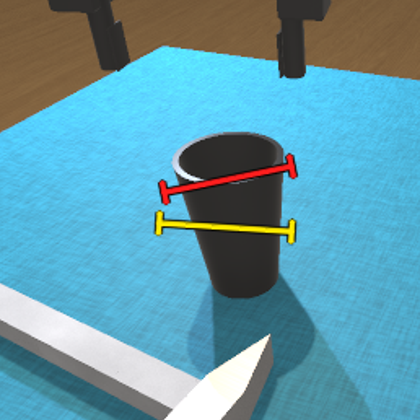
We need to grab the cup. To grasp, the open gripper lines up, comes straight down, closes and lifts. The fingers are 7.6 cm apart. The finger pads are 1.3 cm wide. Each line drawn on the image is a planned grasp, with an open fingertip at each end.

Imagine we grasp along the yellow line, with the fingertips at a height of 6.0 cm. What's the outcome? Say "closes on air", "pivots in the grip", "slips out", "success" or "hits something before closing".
slips out
